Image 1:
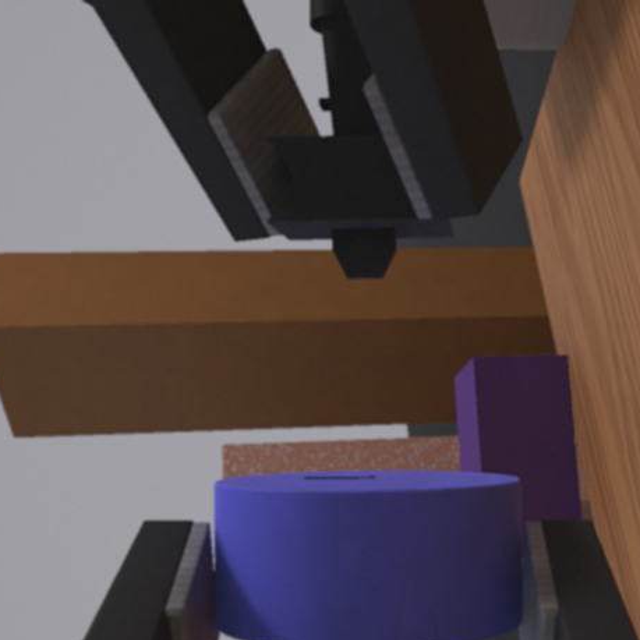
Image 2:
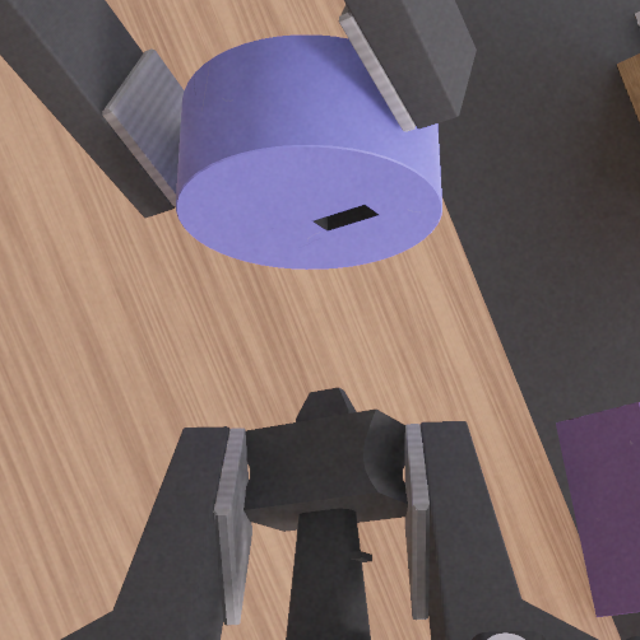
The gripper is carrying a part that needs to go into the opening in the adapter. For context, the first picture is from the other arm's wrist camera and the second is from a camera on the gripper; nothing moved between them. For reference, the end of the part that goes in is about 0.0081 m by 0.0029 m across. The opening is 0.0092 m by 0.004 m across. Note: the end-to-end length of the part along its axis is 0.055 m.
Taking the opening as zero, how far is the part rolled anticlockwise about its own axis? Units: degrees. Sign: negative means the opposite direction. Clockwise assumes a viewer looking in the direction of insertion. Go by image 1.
-6
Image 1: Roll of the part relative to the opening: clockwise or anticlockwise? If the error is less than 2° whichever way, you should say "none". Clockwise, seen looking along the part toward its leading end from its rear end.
clockwise
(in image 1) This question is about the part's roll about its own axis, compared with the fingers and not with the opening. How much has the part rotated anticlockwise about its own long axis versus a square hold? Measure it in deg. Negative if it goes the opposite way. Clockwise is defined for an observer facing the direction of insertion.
27
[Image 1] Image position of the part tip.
(365, 278)
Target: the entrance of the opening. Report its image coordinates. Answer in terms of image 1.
(339, 477)
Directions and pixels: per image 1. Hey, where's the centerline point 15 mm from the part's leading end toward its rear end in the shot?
(363, 162)
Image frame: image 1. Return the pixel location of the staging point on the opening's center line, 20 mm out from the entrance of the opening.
(338, 322)
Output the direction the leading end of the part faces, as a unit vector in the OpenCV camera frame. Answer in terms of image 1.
[0.01, 1.00, 0.00]
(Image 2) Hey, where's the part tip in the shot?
(326, 391)
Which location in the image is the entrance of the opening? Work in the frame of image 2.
(345, 218)
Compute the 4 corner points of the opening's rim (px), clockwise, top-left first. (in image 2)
(311, 221), (364, 204), (379, 215), (327, 231)
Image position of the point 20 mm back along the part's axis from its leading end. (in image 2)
(327, 539)
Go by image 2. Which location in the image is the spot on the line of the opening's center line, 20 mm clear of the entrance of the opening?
(347, 347)
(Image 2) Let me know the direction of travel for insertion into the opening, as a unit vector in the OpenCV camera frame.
[-0.03, -0.91, 0.41]
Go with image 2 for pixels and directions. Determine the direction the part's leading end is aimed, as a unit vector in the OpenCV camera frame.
[-0.03, -0.91, 0.41]
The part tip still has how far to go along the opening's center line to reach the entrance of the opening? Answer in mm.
25.7 mm
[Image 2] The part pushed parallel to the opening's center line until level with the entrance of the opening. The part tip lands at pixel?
(326, 224)
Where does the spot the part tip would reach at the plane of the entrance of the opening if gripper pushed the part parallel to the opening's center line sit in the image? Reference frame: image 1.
(366, 477)
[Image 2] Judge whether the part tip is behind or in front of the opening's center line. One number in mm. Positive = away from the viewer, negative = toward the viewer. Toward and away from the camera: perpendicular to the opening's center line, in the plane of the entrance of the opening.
2.0
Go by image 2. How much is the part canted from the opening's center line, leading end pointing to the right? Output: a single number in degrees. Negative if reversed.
0
